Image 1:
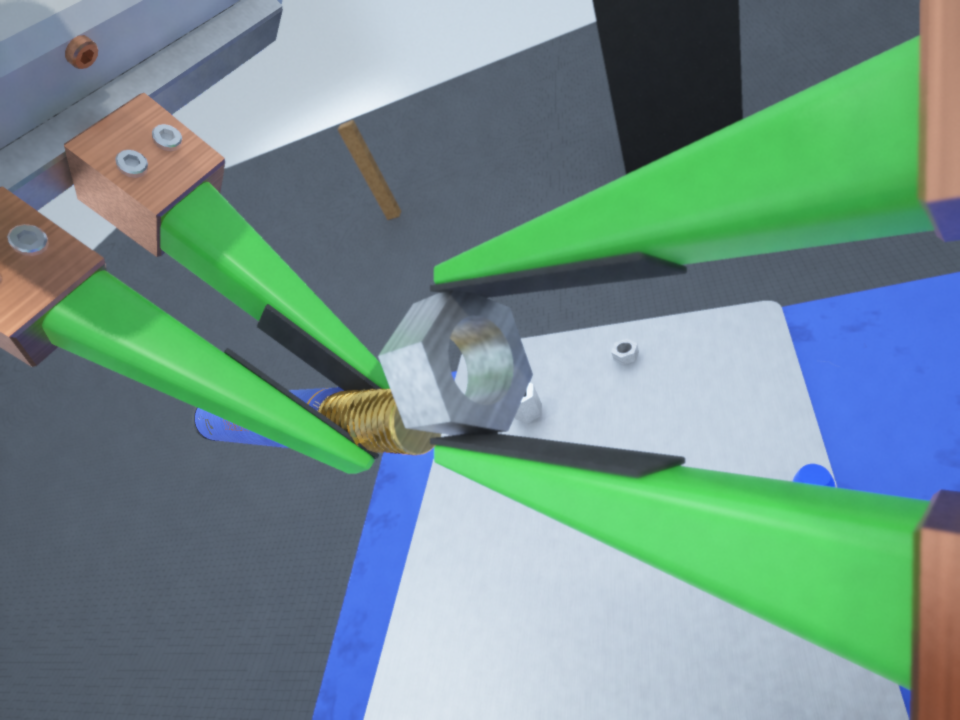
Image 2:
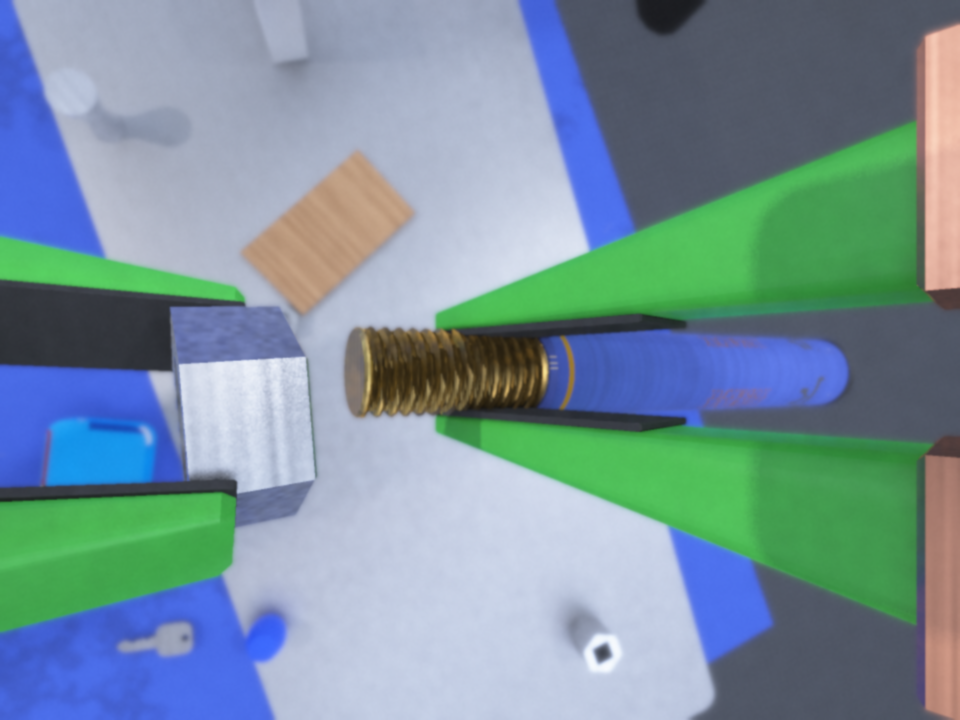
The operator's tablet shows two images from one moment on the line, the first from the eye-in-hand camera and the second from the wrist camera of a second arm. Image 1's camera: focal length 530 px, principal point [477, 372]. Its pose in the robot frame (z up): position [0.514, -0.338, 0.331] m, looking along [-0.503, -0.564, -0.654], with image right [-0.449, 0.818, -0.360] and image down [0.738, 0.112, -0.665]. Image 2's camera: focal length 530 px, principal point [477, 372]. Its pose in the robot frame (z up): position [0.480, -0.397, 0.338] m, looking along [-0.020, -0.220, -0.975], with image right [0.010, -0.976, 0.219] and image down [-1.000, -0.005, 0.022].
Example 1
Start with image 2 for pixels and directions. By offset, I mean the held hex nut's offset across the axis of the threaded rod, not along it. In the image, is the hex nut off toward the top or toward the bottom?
Bottom

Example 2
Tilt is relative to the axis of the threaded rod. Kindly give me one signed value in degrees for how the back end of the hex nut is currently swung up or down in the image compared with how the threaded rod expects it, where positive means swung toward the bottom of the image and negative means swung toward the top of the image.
+5°

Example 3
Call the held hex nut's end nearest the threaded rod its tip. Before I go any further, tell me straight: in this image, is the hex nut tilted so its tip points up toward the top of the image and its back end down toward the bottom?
Yes

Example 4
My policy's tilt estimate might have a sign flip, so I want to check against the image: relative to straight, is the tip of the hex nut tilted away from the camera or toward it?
The tip is tilted away from the camera.

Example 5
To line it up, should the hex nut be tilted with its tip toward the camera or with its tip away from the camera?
Tilt it 4° with its tip toward the camera.

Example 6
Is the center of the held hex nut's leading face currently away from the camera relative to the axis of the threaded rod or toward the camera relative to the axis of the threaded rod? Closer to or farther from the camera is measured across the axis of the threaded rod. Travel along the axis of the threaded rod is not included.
Toward
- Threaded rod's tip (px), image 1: [419, 421]
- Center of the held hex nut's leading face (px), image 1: [437, 371]
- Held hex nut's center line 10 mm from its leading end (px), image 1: [481, 360]
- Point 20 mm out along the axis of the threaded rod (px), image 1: [506, 423]
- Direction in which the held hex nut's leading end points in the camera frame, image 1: [-0.69, 0.16, 0.70]
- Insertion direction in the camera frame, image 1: [-0.71, 0.05, 0.71]
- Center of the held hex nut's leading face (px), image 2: [290, 411]
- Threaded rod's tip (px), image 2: [353, 372]
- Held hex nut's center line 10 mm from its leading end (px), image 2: [182, 423]
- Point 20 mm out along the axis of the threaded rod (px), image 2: [169, 372]
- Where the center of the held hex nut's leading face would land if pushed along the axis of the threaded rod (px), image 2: [369, 408]
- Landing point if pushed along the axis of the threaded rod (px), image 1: [404, 374]

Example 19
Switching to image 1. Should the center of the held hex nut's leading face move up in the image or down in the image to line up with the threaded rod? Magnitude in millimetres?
Down, 8 mm

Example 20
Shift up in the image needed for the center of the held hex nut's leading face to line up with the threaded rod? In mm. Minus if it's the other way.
-8
